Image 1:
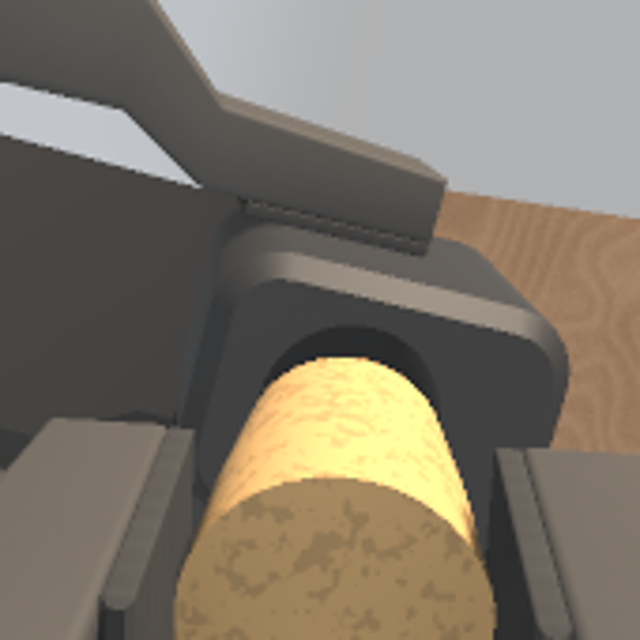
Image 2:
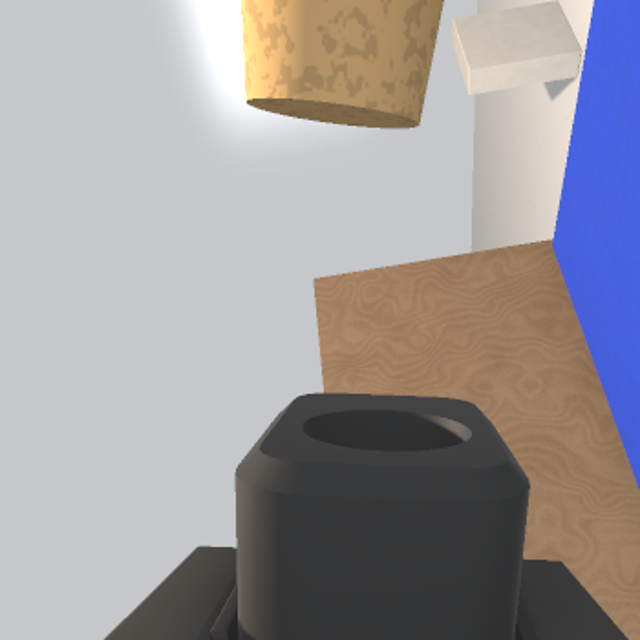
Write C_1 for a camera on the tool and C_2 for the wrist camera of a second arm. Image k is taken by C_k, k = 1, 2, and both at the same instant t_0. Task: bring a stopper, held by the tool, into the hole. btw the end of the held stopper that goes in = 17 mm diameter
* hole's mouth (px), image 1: (349, 414)
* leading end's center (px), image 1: (343, 453)
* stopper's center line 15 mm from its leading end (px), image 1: (337, 546)
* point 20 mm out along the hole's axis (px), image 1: (372, 493)
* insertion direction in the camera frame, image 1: [-0.06, -0.15, 0.99]
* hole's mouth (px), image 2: (386, 428)
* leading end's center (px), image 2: (334, 114)
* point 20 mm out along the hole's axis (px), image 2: (394, 228)
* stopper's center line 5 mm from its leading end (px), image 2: (339, 48)
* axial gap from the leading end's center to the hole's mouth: 29 mm
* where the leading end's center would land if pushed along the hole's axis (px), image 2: (328, 437)
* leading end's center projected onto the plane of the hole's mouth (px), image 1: (315, 348)

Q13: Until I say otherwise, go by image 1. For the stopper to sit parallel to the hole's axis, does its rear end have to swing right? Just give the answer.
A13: yes

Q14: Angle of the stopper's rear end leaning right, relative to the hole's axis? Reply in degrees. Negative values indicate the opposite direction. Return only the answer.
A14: -7

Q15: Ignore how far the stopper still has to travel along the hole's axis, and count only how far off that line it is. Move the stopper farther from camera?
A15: Yes

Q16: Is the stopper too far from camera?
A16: No

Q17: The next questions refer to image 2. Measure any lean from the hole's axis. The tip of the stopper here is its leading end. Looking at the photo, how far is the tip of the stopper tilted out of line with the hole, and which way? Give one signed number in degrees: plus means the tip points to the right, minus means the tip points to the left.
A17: -4°

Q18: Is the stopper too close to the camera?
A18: Yes.

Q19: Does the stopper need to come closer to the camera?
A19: No.
